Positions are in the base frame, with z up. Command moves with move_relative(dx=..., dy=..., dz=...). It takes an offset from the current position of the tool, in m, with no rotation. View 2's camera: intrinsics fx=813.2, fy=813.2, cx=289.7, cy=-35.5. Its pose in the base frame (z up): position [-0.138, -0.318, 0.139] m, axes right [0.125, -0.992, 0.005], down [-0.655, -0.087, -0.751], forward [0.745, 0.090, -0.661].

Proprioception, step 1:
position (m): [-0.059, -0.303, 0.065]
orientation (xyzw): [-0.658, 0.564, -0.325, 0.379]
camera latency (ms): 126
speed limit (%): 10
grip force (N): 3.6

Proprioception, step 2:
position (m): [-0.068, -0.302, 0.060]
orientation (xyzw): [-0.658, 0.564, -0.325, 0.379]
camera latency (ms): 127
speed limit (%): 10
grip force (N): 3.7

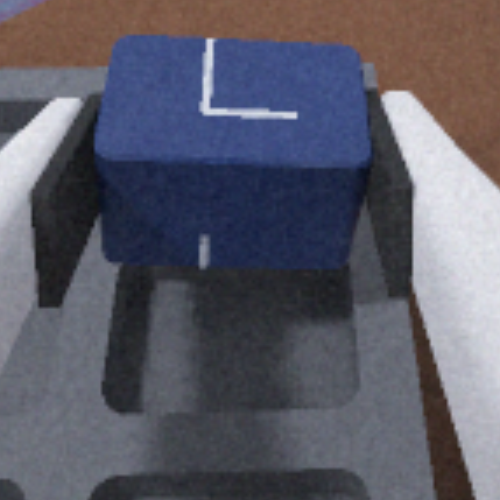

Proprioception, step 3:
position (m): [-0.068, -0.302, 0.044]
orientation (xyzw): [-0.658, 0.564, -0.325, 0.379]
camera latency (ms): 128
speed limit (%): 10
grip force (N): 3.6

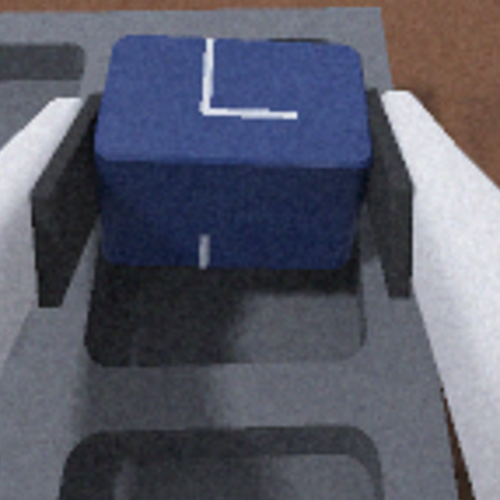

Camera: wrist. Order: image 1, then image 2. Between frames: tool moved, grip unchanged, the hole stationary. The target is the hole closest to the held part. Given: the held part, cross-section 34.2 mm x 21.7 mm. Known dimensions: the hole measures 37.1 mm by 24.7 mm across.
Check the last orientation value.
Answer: [-0.658, 0.564, -0.325, 0.379]
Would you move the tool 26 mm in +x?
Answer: move_relative(dx=0.026, dy=0.000, dz=0.000)
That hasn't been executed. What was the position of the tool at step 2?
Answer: [-0.068, -0.302, 0.060]
